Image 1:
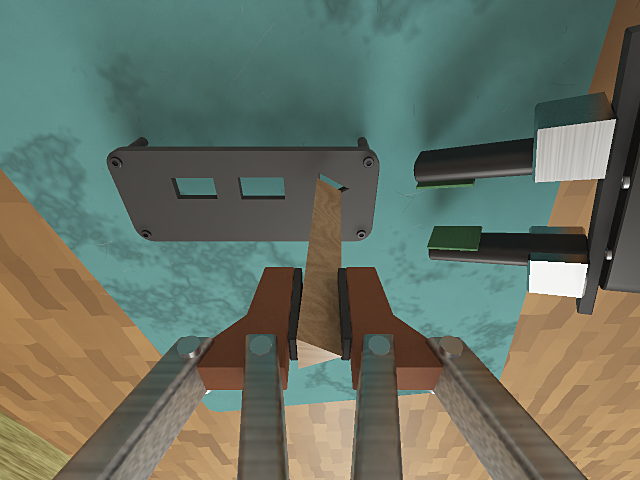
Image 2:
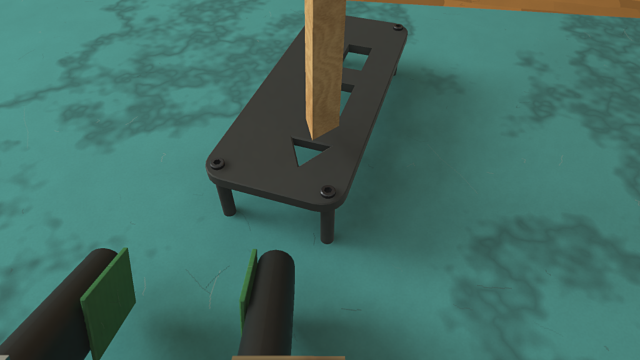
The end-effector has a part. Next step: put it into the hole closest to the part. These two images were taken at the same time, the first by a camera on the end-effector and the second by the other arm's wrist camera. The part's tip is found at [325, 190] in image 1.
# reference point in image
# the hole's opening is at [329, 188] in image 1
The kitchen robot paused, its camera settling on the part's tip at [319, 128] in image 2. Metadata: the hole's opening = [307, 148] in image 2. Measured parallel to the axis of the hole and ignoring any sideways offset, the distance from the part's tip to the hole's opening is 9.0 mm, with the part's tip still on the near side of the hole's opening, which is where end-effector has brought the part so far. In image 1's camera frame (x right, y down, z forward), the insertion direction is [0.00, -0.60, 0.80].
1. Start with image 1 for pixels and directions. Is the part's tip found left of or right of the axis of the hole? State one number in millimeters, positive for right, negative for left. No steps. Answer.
-1.8
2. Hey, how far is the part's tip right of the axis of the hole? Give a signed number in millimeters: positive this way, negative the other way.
-1.8
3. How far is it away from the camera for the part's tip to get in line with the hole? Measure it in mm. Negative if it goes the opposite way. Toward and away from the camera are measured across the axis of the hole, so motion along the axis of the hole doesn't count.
3.9
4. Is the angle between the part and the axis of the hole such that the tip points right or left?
right
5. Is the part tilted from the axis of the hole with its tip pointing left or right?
right
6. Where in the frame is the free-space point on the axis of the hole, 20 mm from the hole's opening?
[330, 210]
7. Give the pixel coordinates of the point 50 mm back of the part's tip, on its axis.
[319, 266]
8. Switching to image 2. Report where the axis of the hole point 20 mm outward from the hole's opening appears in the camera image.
[305, 103]
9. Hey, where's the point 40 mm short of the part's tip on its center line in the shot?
[321, 11]
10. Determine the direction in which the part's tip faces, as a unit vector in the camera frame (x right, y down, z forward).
[-0.01, 0.71, 0.71]
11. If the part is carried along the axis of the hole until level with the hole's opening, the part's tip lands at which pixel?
[319, 147]
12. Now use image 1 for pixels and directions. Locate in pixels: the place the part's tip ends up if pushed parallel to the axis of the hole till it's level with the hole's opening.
[324, 181]
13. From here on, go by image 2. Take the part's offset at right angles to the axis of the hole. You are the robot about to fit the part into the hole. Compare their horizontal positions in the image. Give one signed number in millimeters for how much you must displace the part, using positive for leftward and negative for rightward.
+4.2 mm
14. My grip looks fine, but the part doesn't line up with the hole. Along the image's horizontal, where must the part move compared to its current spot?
To the left of it.
